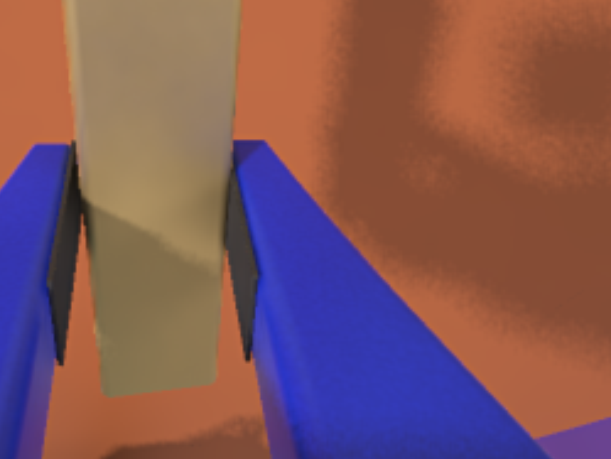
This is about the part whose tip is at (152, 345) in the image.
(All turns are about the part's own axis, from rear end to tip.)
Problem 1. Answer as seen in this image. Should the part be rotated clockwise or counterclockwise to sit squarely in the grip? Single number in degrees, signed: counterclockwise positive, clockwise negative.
-7

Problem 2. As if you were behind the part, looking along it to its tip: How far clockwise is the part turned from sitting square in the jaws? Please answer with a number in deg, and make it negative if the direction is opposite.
-7
